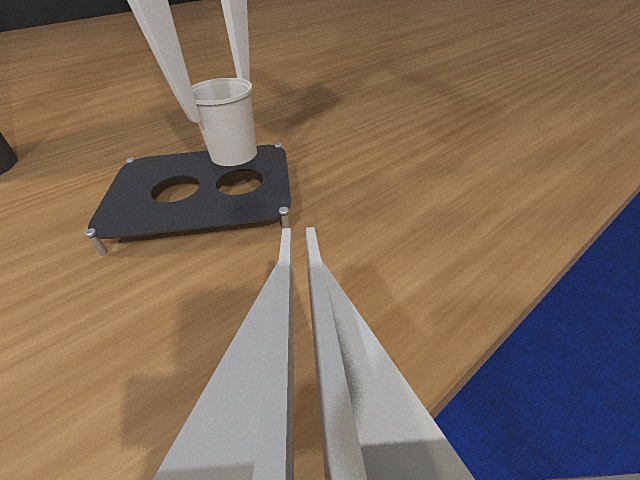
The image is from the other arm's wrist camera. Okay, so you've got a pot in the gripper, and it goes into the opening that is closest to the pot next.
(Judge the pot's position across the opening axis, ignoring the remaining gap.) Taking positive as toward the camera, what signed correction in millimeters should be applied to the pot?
-3.5 mm
